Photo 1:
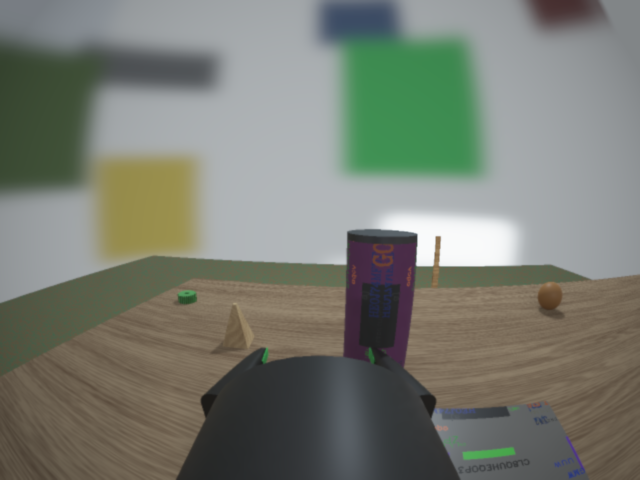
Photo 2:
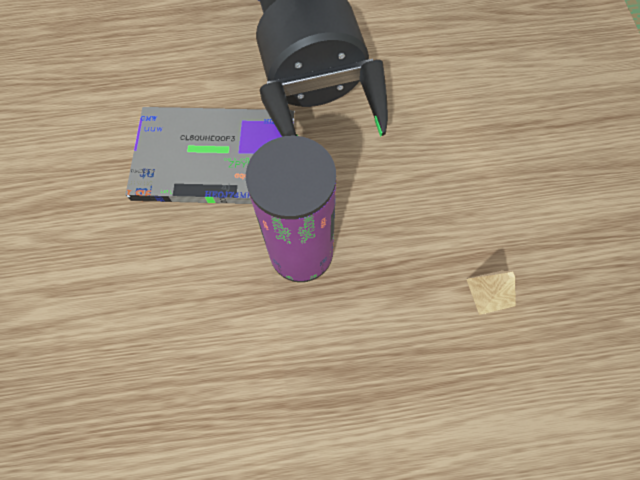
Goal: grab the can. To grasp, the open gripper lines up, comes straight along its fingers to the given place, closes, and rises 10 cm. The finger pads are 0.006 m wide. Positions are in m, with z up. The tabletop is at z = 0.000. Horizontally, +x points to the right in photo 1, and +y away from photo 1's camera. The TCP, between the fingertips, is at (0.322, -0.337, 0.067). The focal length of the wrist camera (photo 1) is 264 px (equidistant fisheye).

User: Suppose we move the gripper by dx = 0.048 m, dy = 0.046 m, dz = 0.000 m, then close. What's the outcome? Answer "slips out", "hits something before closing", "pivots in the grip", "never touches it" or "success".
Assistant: success

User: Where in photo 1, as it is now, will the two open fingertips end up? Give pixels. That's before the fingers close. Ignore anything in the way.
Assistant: (341, 320) and (417, 316)

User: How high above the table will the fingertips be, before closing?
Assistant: 0.067 m

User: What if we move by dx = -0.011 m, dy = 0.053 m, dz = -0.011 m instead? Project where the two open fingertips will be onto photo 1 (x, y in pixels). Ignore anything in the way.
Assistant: (268, 328) and (343, 329)
